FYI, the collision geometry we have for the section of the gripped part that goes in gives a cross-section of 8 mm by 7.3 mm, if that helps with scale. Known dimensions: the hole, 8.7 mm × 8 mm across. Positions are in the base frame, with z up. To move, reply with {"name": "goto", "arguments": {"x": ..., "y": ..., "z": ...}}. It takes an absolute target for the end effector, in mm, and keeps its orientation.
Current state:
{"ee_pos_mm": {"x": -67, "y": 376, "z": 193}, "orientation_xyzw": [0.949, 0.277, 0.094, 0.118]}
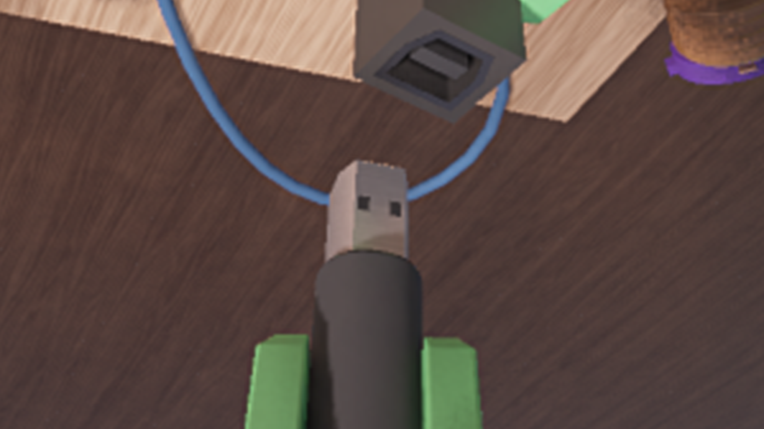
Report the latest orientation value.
[0.949, 0.277, 0.094, 0.118]
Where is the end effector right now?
{"x": -67, "y": 376, "z": 193}
